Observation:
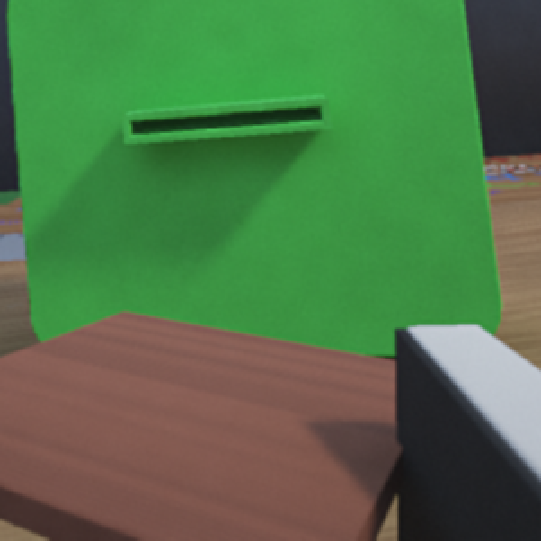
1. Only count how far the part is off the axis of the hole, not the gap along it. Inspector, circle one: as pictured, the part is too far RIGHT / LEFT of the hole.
Right
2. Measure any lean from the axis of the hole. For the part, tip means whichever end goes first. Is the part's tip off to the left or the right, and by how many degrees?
The right, 20°
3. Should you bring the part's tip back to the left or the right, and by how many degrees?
The left, 20°
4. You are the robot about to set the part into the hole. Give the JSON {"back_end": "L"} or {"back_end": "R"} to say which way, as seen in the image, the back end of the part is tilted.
{"back_end": "L"}
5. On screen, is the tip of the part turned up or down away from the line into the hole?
down
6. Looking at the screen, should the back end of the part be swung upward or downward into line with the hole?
downward
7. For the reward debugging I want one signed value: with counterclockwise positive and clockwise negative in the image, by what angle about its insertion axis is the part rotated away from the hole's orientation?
-5°
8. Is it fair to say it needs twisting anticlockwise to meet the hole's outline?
Yes
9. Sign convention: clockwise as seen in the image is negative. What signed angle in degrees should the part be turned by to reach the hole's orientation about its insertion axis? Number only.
5
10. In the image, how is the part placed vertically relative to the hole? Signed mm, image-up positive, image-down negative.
-22.8 mm
